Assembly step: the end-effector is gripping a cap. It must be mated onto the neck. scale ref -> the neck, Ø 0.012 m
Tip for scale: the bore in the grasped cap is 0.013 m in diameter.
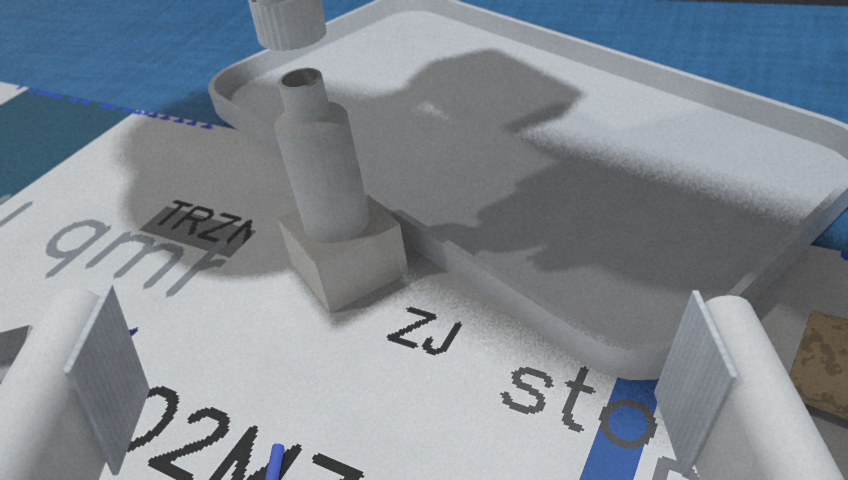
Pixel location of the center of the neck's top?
(299,77)
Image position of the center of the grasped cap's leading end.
(292,35)
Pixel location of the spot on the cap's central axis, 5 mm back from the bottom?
(288,16)
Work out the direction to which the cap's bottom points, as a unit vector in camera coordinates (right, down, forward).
[0.08, 0.75, 0.65]
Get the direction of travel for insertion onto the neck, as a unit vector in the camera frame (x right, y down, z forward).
[0.12, 0.75, 0.65]
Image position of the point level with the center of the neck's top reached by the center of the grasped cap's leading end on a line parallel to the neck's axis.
(303,77)
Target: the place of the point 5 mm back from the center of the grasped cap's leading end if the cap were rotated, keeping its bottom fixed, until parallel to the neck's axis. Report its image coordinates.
(288,16)
